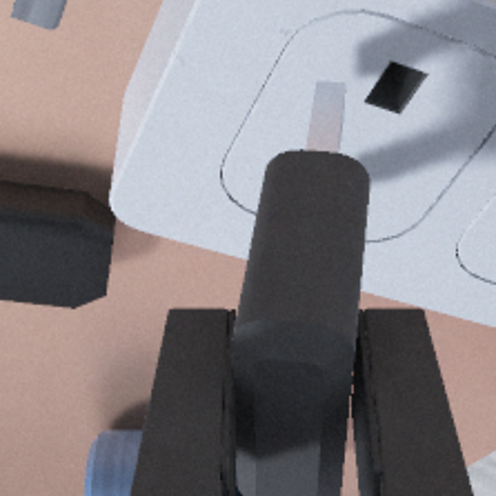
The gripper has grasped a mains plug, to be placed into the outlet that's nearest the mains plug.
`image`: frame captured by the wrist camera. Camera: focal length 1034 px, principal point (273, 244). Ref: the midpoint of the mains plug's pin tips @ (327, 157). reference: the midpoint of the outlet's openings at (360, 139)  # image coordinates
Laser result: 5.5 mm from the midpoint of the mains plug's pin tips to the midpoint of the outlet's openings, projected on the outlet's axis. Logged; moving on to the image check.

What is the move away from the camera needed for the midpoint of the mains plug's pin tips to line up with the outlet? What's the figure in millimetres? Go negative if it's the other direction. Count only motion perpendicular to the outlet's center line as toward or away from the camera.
2
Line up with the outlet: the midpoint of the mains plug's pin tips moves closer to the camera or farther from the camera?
Farther
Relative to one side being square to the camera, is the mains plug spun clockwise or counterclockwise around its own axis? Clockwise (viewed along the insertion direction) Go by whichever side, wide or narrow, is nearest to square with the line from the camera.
Counterclockwise
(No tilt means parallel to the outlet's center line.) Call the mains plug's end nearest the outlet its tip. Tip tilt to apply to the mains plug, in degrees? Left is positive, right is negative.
+7°
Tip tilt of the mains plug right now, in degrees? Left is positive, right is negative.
-7°
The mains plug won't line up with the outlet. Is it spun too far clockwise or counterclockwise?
It's spun 23° too far counterclockwise.
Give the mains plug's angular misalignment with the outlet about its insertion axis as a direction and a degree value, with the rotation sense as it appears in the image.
anticlockwise 23 deg
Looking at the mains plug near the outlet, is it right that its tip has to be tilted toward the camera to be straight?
Yes
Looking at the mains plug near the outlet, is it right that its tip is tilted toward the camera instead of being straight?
No
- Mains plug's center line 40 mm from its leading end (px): (296, 378)
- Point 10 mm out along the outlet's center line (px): (364, 187)
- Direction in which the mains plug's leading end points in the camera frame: [0.13, -0.72, 0.69]
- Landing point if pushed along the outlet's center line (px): (326, 131)
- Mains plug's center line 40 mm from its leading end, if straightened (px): (338, 390)
